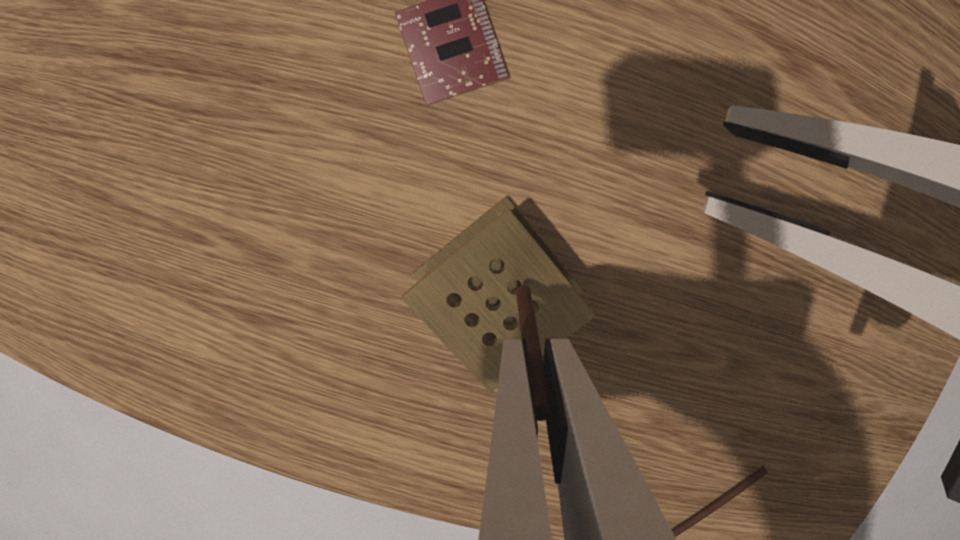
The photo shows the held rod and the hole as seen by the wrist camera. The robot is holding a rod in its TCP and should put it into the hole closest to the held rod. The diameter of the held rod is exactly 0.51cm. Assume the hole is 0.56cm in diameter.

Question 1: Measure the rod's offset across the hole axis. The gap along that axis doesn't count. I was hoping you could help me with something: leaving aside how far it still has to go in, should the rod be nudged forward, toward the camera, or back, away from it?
back
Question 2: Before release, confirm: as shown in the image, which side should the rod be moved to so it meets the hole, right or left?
Left
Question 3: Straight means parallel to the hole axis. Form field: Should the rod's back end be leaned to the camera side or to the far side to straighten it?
The back end should be leaned 8° to the camera side.
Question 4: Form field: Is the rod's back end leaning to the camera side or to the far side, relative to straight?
The back end leans 8° to the far side.
